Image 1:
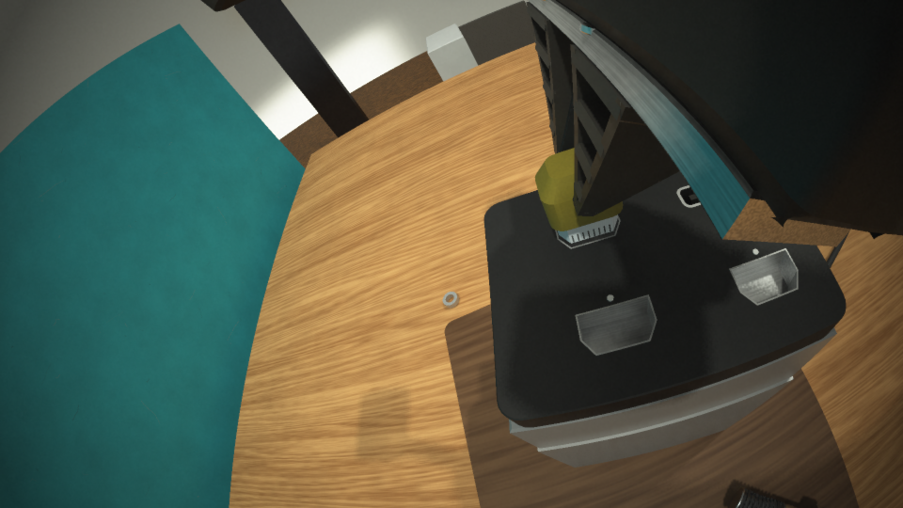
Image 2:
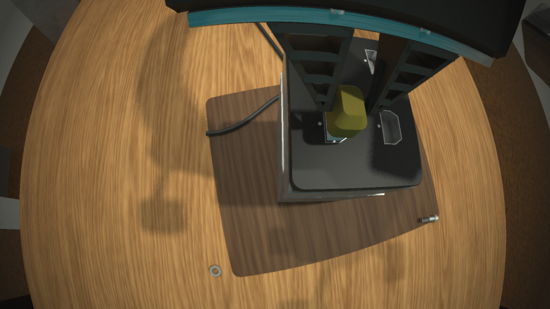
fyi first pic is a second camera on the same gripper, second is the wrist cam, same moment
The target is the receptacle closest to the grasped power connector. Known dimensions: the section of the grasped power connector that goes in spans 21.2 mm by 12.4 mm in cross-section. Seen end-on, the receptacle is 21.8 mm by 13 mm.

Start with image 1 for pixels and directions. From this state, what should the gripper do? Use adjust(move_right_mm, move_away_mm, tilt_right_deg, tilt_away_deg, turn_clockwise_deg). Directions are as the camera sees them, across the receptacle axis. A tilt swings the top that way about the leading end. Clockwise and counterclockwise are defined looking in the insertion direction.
adjust(-0.1, 0.0, 0, 1, 0)
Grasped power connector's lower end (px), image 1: (587, 223)
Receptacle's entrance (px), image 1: (588, 227)
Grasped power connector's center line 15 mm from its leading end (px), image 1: (580, 192)
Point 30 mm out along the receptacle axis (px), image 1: (570, 159)
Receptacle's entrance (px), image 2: (335, 124)
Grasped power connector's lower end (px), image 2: (336, 123)
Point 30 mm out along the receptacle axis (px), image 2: (352, 100)
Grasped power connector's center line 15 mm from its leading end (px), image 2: (344, 112)
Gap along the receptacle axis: 1.6 mm
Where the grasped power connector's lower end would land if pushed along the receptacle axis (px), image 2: (335, 124)
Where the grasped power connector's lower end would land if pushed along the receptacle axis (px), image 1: (588, 226)
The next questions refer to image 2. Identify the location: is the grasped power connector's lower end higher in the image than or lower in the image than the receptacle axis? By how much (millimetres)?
0.1 mm higher
